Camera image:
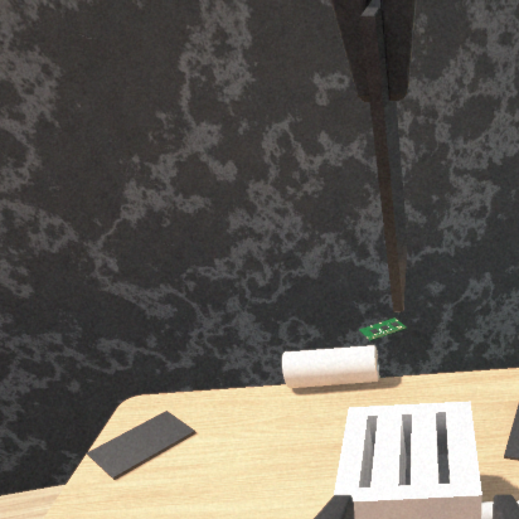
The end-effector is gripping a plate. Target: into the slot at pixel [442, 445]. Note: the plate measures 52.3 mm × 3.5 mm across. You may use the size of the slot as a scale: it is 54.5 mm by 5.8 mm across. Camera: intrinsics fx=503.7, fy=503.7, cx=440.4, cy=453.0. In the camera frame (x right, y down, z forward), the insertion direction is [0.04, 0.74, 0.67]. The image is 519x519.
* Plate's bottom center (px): (401, 276)
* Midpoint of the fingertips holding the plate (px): (384, 97)
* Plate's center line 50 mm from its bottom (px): (387, 124)
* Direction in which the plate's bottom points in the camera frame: [0.03, 0.69, 0.73]
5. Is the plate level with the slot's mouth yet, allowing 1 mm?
No
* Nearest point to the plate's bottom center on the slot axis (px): (433, 271)
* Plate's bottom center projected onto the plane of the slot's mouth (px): (417, 449)
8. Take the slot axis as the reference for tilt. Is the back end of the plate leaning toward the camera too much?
Yes
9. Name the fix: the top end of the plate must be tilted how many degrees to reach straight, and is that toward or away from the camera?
4 degrees away from the camera
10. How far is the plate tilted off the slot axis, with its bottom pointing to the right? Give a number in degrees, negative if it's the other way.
0
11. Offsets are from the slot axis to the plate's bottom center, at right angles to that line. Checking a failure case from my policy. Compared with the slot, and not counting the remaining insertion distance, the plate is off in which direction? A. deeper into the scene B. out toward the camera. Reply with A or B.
B
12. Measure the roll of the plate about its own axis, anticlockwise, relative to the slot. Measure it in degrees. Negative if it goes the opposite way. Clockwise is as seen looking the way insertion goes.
-1
